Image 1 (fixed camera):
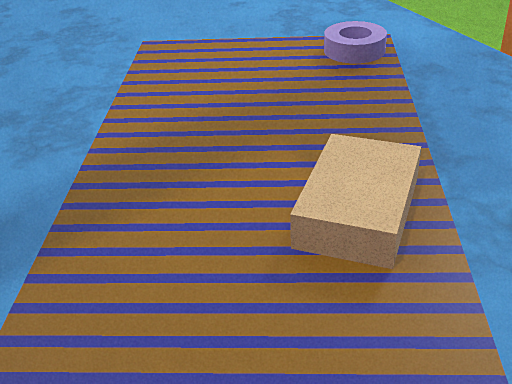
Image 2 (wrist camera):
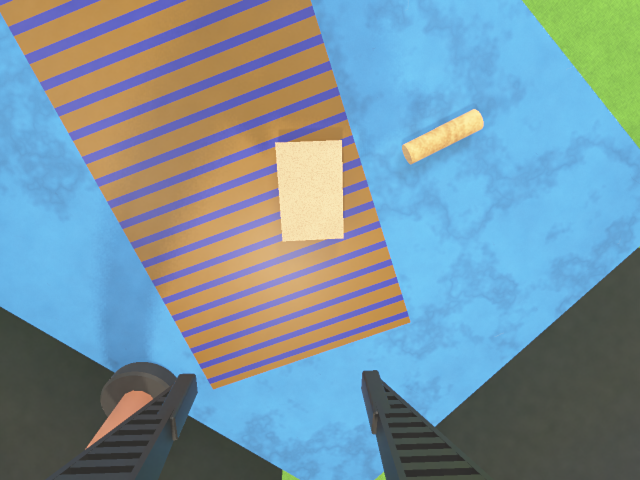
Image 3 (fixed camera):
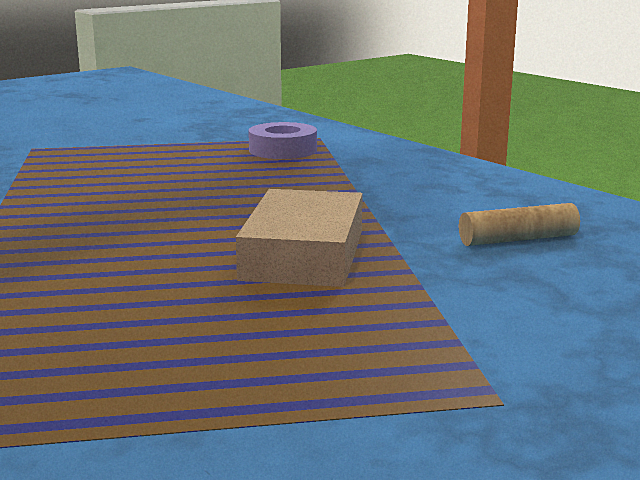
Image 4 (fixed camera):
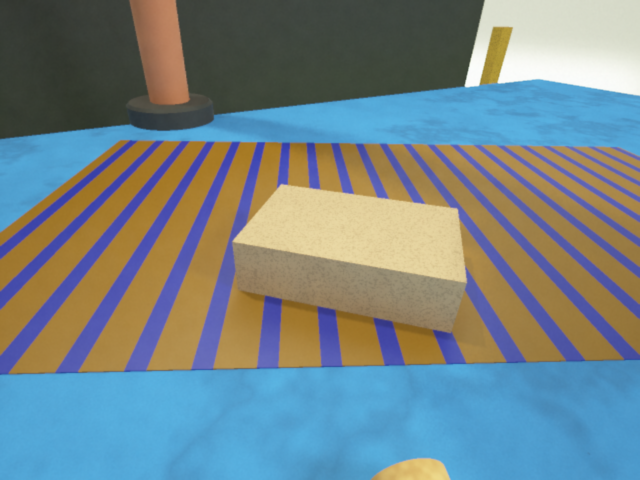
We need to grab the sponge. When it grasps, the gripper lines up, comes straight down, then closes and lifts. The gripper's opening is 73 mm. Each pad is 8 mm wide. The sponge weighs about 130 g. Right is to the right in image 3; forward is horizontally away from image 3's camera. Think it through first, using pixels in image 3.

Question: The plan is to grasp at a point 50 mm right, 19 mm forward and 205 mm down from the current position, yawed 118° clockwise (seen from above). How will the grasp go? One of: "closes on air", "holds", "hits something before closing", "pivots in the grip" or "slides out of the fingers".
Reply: Open fingertips: [297, 271] and [375, 237]
Their height above the table: 14 mm
Way in: clear.
The fingers overlap it by 13 mm from their tips.
They meet a corner or a slope.
That's too steep for friction to hold.
Answer: slides out of the fingers
